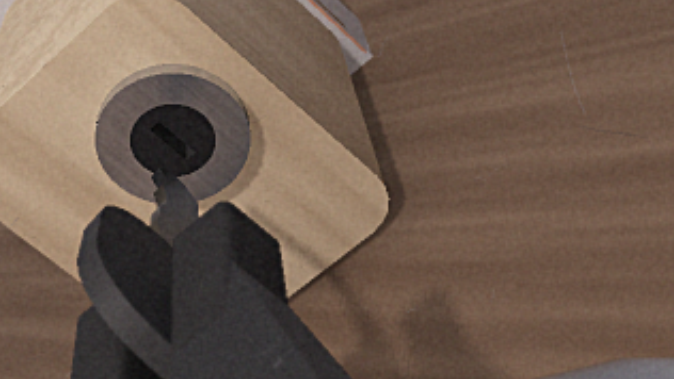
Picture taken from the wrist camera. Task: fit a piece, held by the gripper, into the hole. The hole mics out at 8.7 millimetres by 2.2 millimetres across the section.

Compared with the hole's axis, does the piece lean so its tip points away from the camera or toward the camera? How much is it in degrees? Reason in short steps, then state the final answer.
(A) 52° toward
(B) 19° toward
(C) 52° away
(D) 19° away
If it were straight, the piece would be seen about 37° from end-on
It's seen about 18° from end-on
Its rear end leans 37 - 18 = 19° toward the camera, so its tip points away from the camera
Answer: D
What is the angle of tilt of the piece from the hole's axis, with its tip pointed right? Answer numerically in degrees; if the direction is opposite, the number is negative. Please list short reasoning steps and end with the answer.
Tip at [173, 182]
20 mm back along its center line: [173, 229]
If it were straight, that would be at [172, 272]
The difference has a component of 0.9 px right
At about 7.33 px/mm, that's 0.9 / 7.33 = 0.1 mm
Its rear end leans asin(0.1 / 20) = 0° that way
Answer: 0
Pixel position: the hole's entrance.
[172, 140]
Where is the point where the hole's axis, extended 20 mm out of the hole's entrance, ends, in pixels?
[172, 218]
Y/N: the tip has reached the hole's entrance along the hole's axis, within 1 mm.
No
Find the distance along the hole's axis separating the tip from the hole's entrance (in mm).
11.7
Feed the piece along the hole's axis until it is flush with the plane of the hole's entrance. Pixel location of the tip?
[173, 139]
